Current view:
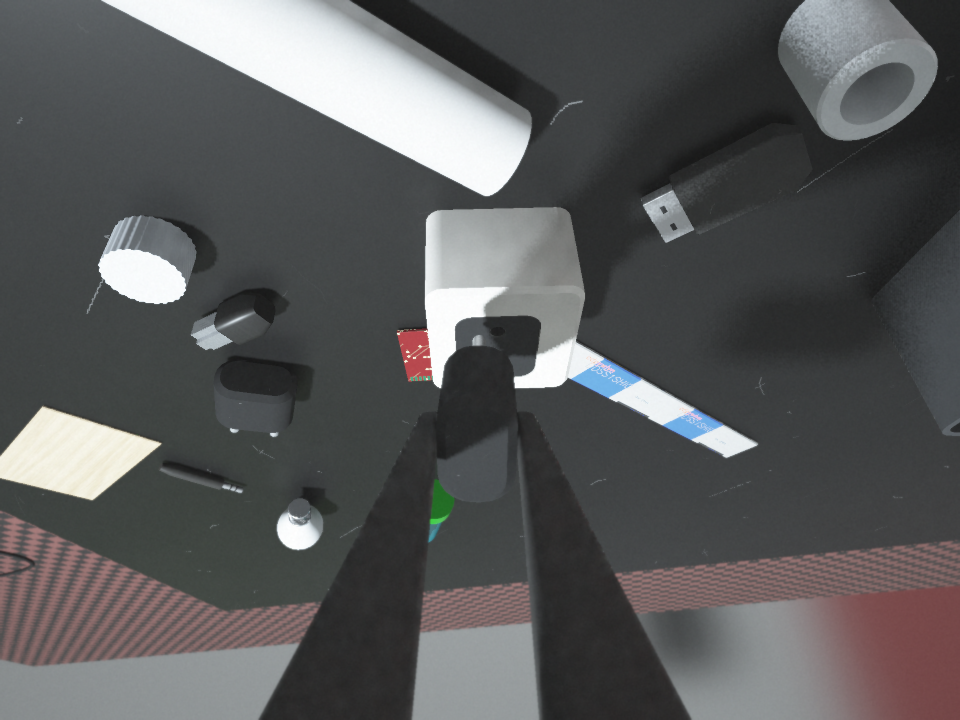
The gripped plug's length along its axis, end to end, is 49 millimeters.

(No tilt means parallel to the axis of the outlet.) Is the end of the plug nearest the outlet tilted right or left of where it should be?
right
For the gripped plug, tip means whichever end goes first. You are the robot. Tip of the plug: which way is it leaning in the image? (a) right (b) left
a
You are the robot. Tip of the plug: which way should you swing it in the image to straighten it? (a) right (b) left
b
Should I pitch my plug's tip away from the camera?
No.
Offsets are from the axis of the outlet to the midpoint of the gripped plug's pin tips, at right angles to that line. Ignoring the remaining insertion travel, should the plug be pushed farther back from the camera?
Yes.
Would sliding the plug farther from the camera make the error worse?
No
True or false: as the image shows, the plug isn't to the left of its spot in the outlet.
False
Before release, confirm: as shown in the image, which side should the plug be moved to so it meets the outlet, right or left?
Right
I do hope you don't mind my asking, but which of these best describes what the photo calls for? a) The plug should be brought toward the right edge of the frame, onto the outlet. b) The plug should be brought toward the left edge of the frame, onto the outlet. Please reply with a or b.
a
